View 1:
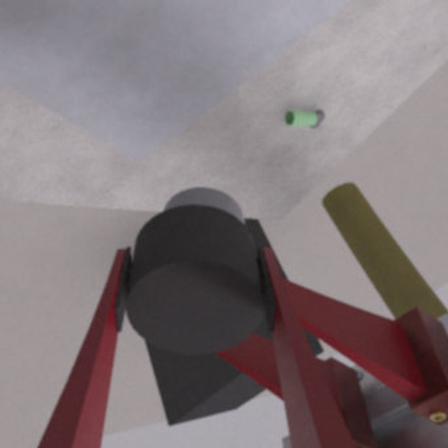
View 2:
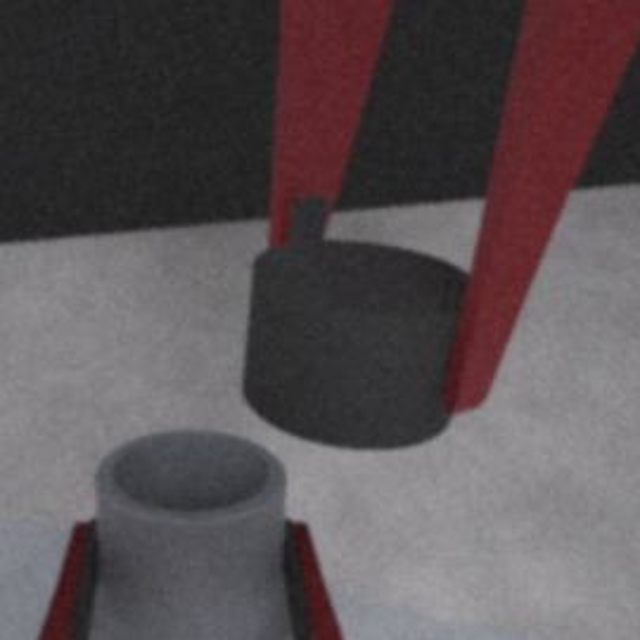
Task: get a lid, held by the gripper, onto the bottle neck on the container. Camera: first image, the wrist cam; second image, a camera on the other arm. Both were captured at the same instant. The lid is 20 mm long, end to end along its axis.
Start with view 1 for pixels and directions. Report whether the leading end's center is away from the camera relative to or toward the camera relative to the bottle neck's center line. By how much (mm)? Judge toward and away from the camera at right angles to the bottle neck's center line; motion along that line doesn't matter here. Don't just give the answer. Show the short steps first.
View 1: leading end at (194, 251), bottle neck at (193, 317)
View 2: leading end at (345, 398), bottle neck at (190, 470)
Let g be the gap along the axis, d the offset away from view 1's camera, and s the offset to the right in view 1
s ≈ -1.8 mm
In view 1 it looks -16.8 mm out along the axis: 0.78 g + 0.63 d = -16.8
In view 2 it looks 11.1 mm out along the axis: 0.88 g - 0.27 d - 0.4 s = 11.1
Solving: g = 2.6 mm, d = -29.9 mm
Answer: Toward, 29.9 mm

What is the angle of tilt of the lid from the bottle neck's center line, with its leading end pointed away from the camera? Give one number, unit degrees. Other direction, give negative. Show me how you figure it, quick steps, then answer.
If it were straight, the lid would be seen about 43° from end-on
It's seen about 43° from end-on
Its back end leans 43 - 43 = 0°
Answer: 0

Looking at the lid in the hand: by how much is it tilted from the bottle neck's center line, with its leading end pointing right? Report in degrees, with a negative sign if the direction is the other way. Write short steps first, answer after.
Leading end at (194, 251)
20 mm back along its center line: (194, 310)
If it were straight, that would be at (187, 310)
The difference has a component of 7.0 px right
At about 4.29 px/mm, that's 7.0 / 4.29 = 1.6 mm
Its back end leans asin(1.6 / 20) = 5° that way, so its leading end points left
Answer: -5
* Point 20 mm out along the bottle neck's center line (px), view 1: (188, 376)
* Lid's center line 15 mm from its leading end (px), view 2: (359, 307)
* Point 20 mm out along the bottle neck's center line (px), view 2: (190, 331)
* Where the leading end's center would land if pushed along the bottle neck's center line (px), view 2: (343, 413)
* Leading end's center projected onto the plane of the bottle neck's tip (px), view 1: (194, 244)
